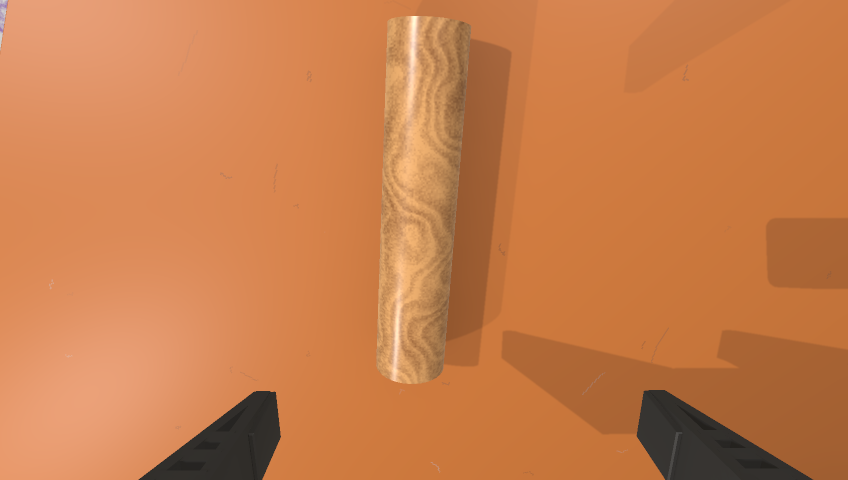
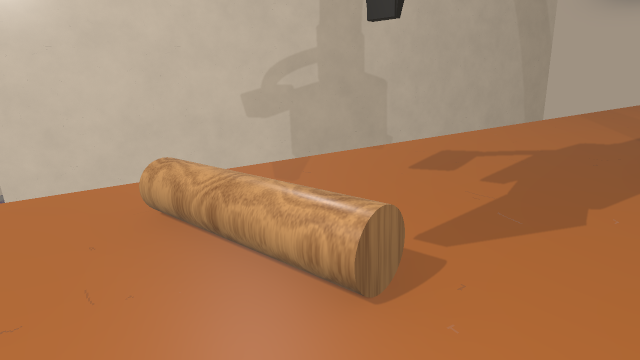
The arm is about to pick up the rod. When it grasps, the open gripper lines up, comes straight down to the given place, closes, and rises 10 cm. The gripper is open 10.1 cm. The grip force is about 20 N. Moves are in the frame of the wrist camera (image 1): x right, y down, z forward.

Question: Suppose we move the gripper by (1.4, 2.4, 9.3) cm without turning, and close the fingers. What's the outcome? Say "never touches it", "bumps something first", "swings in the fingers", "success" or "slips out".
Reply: never touches it

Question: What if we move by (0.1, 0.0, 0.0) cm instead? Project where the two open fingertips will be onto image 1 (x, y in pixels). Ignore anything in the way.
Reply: (281, 414) and (642, 413)

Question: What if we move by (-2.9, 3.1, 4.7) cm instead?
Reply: (244, 447) and (506, 447)
